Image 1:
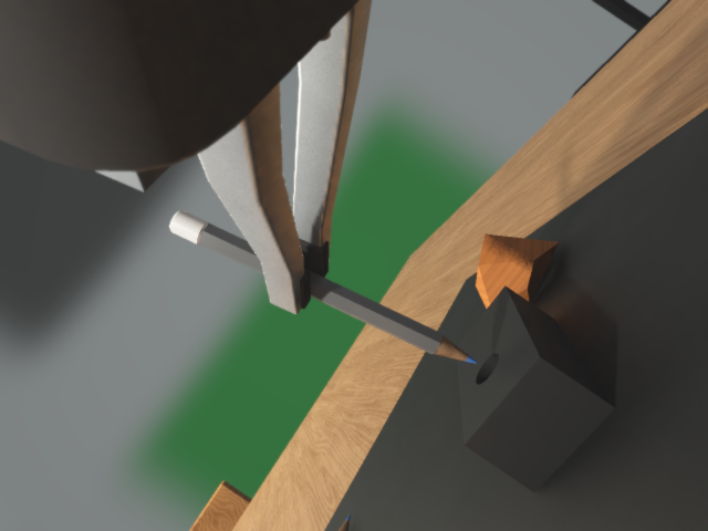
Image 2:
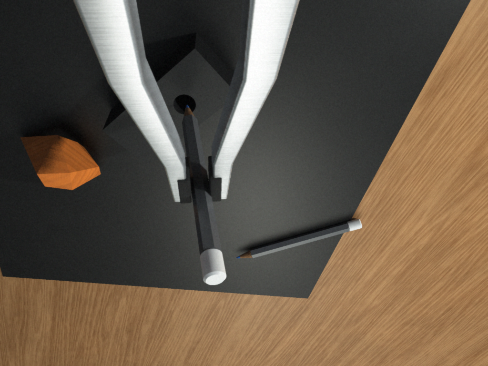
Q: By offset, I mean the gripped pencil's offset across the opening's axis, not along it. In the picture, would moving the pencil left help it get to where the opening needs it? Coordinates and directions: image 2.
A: Yes
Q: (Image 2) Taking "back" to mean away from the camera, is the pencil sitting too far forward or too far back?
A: too far forward
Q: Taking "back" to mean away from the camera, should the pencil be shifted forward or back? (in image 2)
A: back
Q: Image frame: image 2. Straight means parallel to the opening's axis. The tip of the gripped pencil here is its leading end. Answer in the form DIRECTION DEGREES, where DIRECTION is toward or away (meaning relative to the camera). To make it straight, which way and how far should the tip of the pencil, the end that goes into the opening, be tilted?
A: away 3
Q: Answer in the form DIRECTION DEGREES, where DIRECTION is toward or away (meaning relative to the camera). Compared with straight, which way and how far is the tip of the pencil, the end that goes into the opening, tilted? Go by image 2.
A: toward 3
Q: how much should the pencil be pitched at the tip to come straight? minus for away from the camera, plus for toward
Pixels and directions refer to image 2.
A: -3°
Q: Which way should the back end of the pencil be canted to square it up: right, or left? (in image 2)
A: It should be canted left.
